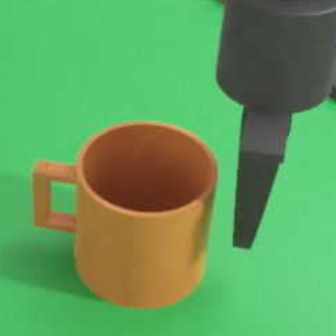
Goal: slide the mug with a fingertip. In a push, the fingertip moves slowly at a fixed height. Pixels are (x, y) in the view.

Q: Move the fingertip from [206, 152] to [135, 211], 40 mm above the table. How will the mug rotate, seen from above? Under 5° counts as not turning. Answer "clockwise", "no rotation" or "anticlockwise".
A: no rotation
